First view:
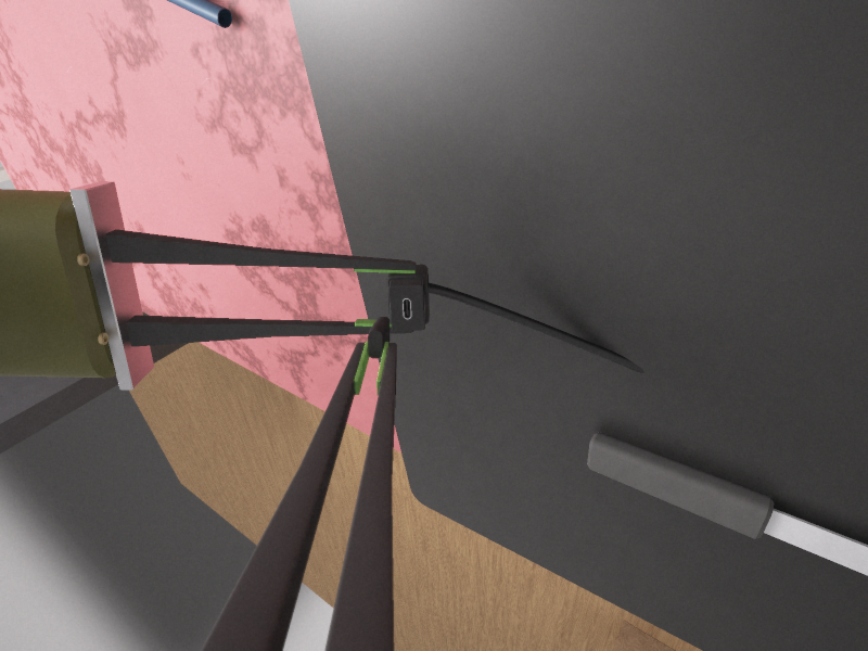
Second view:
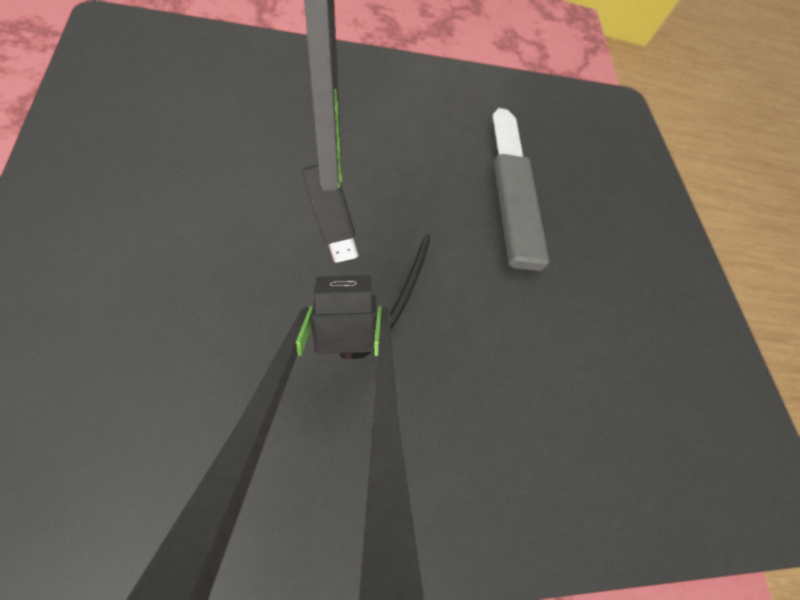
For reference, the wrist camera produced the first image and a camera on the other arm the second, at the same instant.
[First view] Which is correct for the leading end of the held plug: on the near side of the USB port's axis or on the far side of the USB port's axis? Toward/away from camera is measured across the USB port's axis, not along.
far side
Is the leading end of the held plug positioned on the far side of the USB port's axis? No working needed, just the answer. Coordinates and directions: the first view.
yes
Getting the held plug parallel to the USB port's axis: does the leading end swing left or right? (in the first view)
left
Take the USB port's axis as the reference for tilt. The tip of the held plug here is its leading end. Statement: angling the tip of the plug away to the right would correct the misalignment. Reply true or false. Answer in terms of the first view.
false
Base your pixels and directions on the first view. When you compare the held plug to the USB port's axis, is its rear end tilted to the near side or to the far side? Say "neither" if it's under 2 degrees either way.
near side
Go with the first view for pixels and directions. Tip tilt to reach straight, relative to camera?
13° toward the camera.
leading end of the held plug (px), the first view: (385, 326)
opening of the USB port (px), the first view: (407, 308)
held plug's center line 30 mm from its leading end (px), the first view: (375, 344)
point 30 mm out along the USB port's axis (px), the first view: (402, 341)
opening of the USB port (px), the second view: (343, 283)
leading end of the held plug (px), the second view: (346, 258)
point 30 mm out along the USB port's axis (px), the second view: (338, 199)
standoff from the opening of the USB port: 12.6 mm
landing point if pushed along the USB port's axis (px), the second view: (348, 293)
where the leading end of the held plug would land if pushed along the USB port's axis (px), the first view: (388, 313)
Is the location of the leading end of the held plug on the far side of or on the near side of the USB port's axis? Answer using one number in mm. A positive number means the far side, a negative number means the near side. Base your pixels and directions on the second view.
-7.8
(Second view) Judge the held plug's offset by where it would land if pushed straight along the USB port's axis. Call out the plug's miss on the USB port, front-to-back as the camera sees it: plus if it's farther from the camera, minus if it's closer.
-7.8 mm
